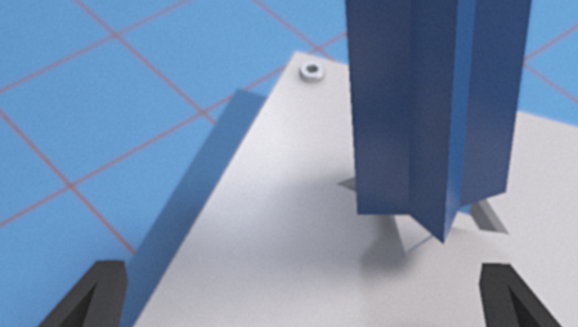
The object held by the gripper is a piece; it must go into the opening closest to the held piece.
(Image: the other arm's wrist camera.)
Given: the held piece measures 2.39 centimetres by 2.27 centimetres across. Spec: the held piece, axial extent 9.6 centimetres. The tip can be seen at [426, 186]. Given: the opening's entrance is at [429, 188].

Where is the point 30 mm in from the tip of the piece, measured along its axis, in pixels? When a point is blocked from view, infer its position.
[431, 28]
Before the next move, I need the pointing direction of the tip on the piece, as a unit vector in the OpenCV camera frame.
[0.07, 0.60, 0.80]
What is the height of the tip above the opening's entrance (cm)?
0.6 cm
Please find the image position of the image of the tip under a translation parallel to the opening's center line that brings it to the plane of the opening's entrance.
[422, 209]
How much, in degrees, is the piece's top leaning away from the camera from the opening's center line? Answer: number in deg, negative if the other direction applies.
1
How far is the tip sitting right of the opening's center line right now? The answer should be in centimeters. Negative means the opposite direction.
-0.1
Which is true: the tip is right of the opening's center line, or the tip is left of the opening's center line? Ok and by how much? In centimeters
Left, 0.1 cm
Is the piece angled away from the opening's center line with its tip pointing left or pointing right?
Right
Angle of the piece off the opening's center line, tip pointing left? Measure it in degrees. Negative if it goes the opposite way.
-6
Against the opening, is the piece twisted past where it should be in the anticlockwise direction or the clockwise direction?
anticlockwise
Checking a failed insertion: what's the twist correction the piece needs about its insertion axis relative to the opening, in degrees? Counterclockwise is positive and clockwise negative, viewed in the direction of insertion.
-28°
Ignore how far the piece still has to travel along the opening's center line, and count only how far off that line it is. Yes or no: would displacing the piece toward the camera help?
No
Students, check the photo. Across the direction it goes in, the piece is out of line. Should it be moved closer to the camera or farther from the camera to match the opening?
Farther
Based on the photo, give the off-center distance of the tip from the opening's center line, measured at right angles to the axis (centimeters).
0.5 cm
